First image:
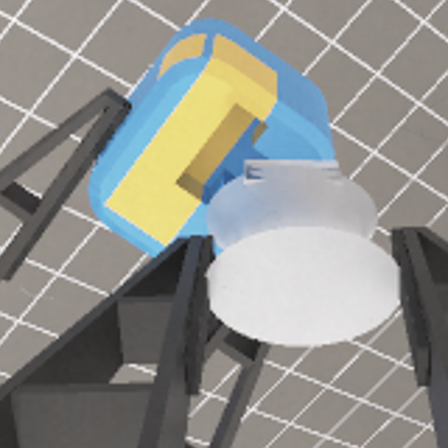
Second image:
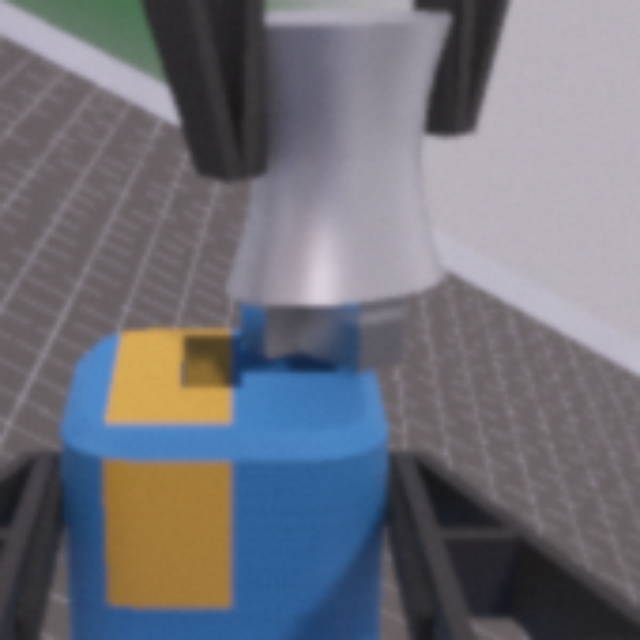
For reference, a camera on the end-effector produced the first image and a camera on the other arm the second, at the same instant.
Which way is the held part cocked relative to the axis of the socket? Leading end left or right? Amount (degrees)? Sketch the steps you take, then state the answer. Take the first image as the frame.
Leading end at (289, 202)
30 mm back along its center line: (302, 277)
If it were straight, that would be at (293, 288)
The difference has a component of 8.9 px right
At about 8.01 px/mm, that's 8.9 / 8.01 = 1.1 mm
Its rear end leans asin(1.1 / 30) = 2° that way, so its leading end points left
Final answer: 2 deg left

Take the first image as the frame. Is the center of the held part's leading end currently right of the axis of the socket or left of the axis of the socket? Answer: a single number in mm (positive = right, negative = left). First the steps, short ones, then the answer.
Leading end at (289, 202), socket at (247, 173)
Gap along the axis ≈ 0.7 mm
Pushed straight in, it lands at (289, 201)
Its miss has a component of 41.7 px right
Scale that way ≈ 6.77 px/mm
Offset = 41.7 / 6.77 = 6.2 mm
Final answer: 6.2

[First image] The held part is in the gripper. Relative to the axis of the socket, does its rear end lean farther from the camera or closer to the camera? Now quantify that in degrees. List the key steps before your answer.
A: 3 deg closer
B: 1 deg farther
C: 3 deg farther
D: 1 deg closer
Leading end at (289, 202)
30 mm back along its center line: (302, 277)
If it were straight, that would be at (293, 288)
The difference has a component of 10.7 px closer to the camera
At about 7.27 px/mm, that's 10.7 / 7.27 = 1.5 mm
Its rear end leans asin(1.5 / 30) = 3° that way, so its leading end points farther from the camera
Final answer: A

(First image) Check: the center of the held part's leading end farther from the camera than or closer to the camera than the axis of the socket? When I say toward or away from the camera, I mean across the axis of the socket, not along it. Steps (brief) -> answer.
The first image: leading end at (289, 202), socket at (247, 173)
The second image: leading end at (336, 353), socket at (259, 360)
Let g be the gap along the axis, d the offset away from the first image's camera, and s the offset to the right in the first image
s ≈ 6.2 mm
In the first image it looks 4.1 mm out along the axis: 0.34 g + 0.94 d - 0.05 s = 4.1
In the second image it looks 0.8 mm out along the axis: 0.94 g - 0.27 d + 0.21 s = 0.8
Solving: g = 0.7 mm, d = 4.4 mm
Final answer: farther

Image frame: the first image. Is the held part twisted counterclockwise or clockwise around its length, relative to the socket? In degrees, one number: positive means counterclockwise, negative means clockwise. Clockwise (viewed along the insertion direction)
-55

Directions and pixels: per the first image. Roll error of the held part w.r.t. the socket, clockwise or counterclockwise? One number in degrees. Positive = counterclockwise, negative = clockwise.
-55

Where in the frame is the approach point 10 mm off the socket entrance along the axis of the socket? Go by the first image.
(246, 197)

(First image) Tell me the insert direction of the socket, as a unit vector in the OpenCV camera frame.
[-0.01, -0.35, 0.94]

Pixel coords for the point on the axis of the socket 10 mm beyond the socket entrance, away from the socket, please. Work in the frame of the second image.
(260, 263)

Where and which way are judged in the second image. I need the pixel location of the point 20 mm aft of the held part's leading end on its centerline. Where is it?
(339, 153)

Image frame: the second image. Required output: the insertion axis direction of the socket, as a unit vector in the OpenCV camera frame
[0.00, 0.94, 0.35]

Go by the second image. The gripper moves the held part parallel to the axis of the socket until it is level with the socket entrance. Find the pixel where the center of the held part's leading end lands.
(336, 360)
